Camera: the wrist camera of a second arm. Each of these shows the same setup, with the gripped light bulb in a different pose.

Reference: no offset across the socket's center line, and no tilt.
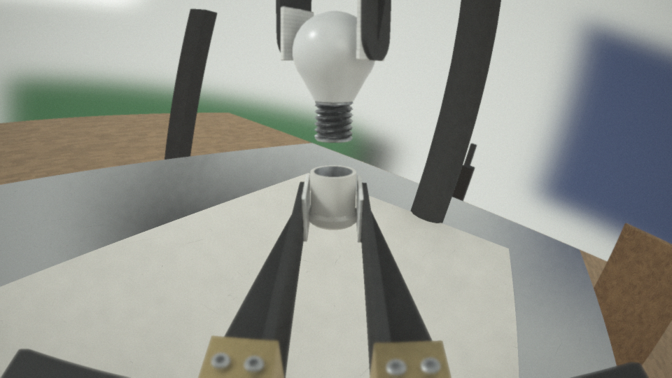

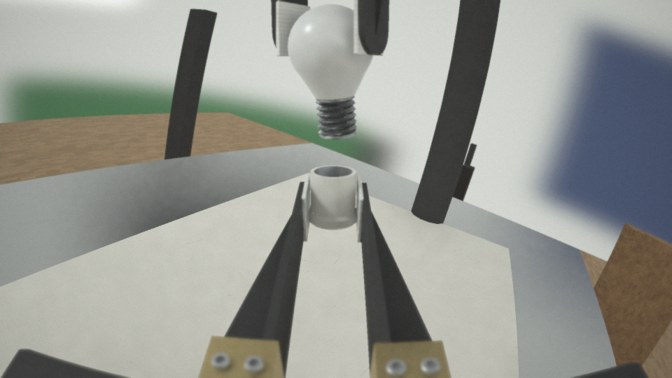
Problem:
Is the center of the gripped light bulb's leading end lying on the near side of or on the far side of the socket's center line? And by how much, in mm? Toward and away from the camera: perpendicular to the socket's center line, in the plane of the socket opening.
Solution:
1.2 mm to the near side
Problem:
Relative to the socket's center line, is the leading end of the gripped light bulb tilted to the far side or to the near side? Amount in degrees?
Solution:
5° to the far side
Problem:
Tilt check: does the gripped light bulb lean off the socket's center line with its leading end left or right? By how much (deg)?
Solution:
5° right

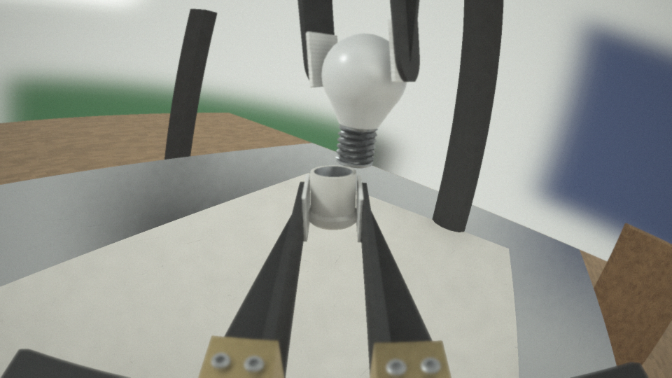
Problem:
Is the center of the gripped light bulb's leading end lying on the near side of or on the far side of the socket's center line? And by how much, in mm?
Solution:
2.4 mm to the near side
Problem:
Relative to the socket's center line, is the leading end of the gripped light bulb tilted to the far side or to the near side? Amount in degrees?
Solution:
3° to the far side
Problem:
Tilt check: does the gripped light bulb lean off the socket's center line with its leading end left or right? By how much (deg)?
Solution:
5° left

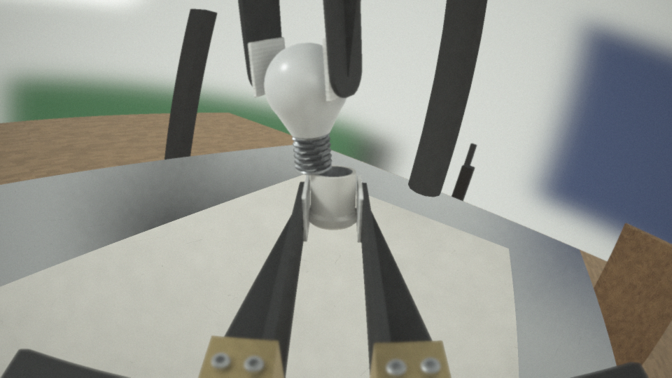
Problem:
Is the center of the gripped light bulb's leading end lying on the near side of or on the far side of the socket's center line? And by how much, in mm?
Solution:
0.9 mm to the far side
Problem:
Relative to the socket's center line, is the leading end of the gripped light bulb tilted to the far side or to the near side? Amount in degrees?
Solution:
7° to the far side
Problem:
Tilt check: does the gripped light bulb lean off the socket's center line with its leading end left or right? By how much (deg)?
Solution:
4° right

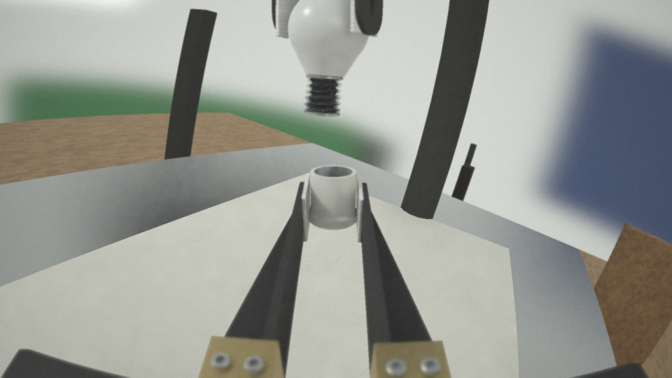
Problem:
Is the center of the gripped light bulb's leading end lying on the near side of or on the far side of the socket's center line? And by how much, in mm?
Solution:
3.1 mm to the far side
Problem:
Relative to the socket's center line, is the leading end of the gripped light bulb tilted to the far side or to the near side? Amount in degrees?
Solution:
2° to the near side
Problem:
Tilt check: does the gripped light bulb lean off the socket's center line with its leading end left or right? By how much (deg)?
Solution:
4° left

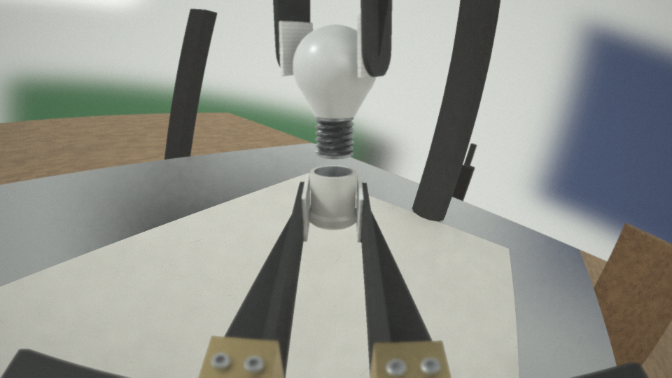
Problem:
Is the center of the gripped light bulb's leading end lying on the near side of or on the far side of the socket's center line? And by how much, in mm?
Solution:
3.0 mm to the near side
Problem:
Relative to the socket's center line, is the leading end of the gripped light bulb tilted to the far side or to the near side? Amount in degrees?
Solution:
0°
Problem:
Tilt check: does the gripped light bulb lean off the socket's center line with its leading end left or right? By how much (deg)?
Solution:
0°

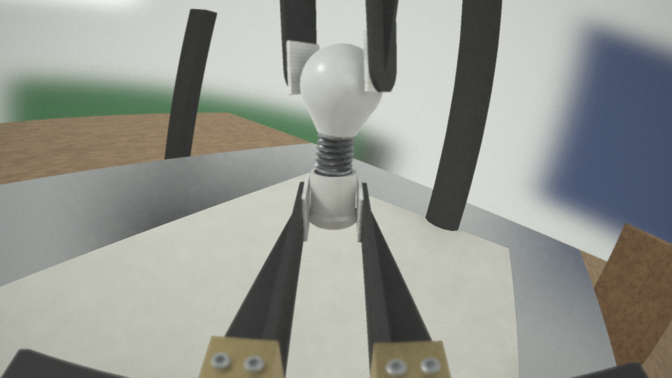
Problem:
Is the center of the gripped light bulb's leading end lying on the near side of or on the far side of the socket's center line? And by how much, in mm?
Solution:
0.2 mm to the near side
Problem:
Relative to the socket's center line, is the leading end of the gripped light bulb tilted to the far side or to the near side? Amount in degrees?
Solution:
2° to the far side
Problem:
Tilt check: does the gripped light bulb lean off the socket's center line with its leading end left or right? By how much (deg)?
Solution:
5° left

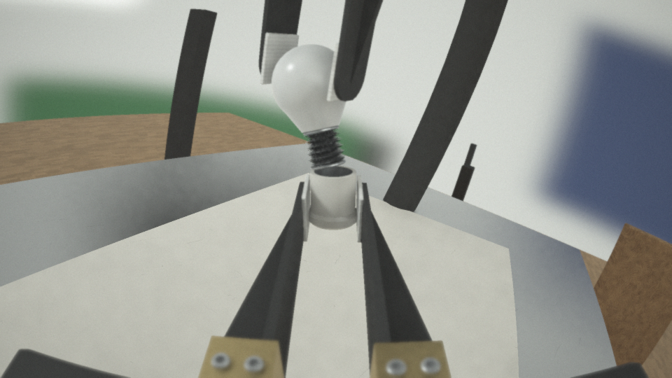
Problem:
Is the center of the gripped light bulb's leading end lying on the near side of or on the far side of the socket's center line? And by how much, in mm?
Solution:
1.6 mm to the far side
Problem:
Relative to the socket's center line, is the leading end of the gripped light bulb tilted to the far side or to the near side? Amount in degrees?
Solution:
9° to the near side
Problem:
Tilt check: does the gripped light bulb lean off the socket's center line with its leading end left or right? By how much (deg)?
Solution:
12° right
